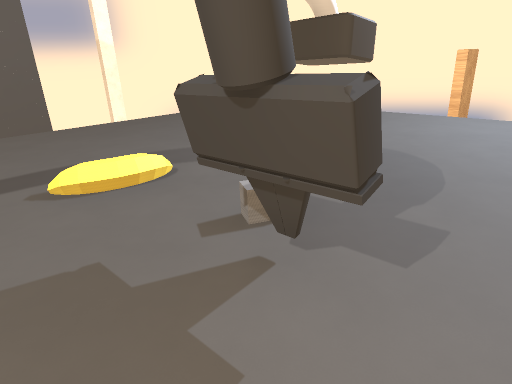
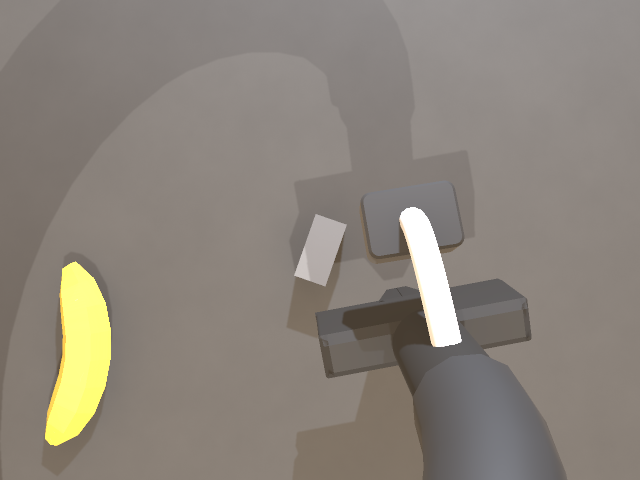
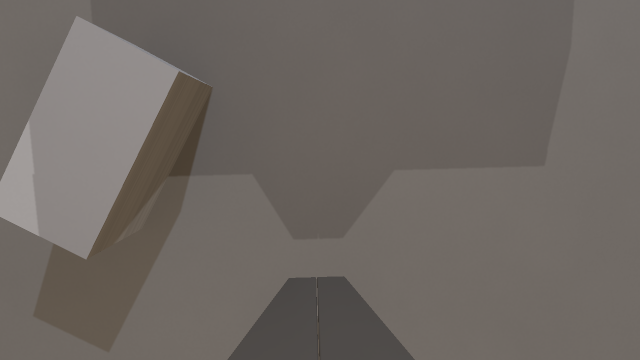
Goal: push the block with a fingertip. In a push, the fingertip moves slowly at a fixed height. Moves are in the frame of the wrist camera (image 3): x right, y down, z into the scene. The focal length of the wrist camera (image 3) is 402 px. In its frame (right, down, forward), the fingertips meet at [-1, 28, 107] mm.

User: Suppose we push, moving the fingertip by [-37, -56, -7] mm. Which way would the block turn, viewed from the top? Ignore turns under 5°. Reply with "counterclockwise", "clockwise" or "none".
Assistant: counterclockwise
